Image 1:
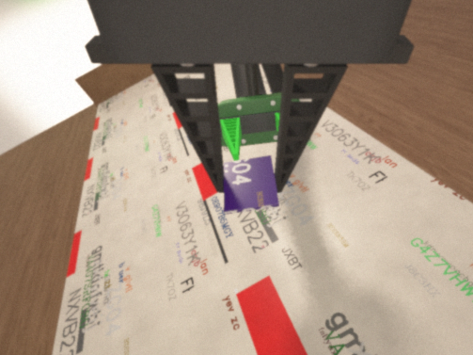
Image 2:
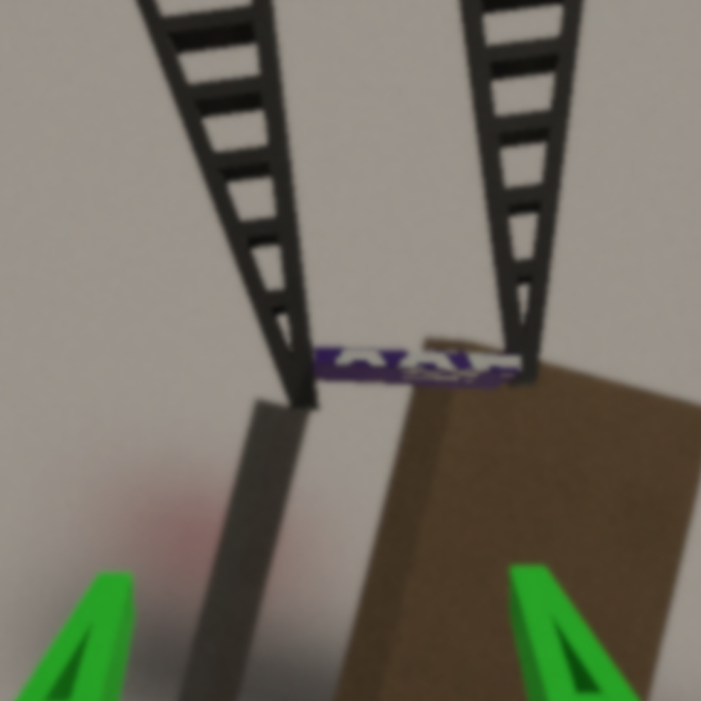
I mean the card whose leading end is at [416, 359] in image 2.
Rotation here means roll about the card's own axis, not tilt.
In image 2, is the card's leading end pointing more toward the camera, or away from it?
toward
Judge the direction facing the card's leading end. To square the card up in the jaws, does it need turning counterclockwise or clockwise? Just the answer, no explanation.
counterclockwise
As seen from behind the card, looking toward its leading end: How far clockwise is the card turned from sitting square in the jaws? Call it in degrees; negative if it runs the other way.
-9.3
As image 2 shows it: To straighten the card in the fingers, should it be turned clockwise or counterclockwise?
counterclockwise
